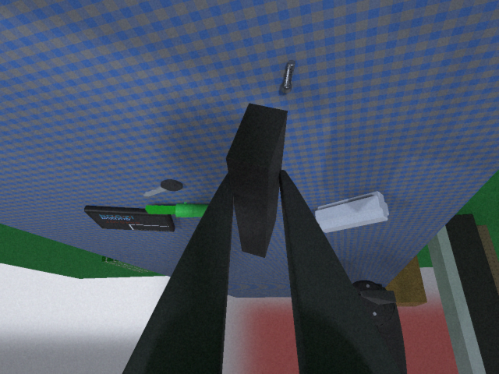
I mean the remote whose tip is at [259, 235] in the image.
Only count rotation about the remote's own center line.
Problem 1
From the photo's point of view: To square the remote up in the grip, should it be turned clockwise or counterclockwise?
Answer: counterclockwise
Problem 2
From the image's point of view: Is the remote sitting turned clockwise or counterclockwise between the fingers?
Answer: clockwise
